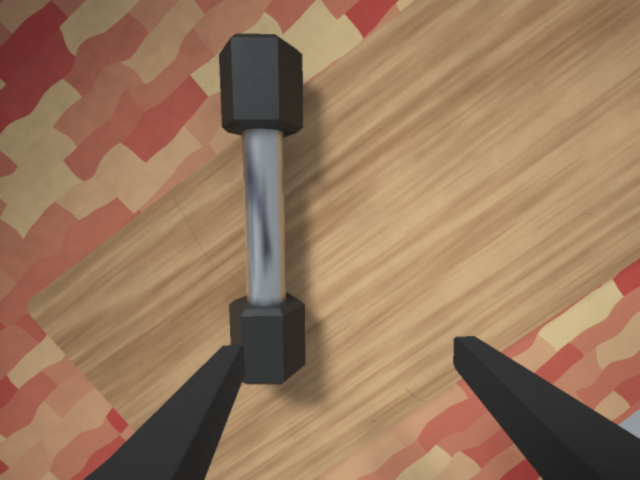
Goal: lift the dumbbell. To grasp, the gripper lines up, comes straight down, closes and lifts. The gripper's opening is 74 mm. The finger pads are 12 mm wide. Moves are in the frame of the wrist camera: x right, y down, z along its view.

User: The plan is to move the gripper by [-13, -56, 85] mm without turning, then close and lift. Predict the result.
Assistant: A finger hits the dumbbell on the way in.
